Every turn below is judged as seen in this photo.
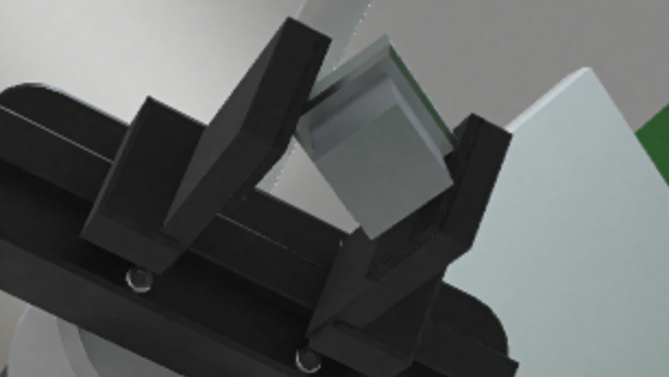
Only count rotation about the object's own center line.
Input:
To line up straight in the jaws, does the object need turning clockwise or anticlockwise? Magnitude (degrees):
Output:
anticlockwise, 27°
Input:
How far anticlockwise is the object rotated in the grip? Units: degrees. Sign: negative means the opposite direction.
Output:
-27
